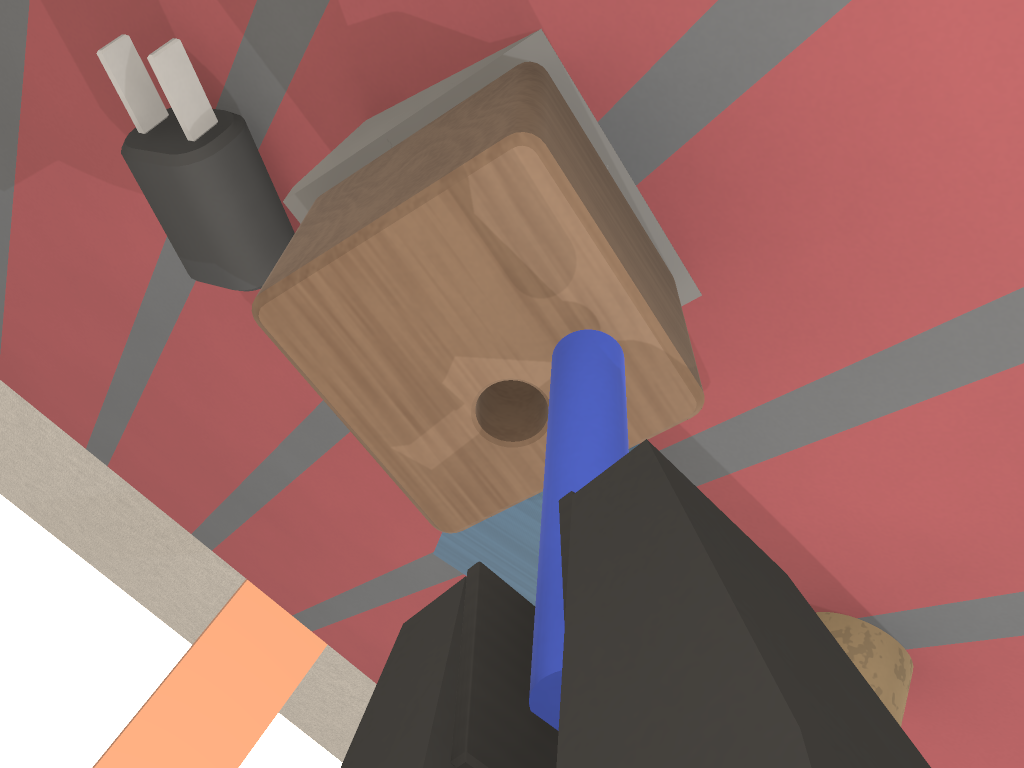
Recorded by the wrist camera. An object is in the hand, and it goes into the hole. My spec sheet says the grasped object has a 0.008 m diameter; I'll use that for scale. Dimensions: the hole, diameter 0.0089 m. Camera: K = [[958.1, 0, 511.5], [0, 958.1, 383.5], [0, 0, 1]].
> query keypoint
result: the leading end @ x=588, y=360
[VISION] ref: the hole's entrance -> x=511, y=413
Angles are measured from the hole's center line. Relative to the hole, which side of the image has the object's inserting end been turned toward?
Right
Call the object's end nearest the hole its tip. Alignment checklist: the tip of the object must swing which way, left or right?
left
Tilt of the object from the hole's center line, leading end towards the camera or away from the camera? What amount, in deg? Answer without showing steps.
4° towards
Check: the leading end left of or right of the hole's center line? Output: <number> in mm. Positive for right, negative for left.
+8.8
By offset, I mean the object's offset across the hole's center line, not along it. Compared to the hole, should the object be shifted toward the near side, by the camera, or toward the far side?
Toward the far side, 10.7 mm.
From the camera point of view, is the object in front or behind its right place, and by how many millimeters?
In front, 10.7 mm
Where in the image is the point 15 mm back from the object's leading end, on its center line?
x=587, y=444
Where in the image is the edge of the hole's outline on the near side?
x=511, y=382
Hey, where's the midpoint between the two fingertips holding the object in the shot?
x=590, y=590
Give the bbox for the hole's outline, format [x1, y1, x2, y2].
[475, 382, 548, 443]
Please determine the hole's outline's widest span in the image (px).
73
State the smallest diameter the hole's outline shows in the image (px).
61
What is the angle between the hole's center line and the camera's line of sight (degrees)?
33
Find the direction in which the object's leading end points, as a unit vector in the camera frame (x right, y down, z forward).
[0.07, -0.57, 0.82]
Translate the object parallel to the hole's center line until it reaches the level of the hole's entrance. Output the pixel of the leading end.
x=586, y=336
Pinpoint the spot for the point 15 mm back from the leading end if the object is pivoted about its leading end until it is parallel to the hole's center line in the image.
x=592, y=436
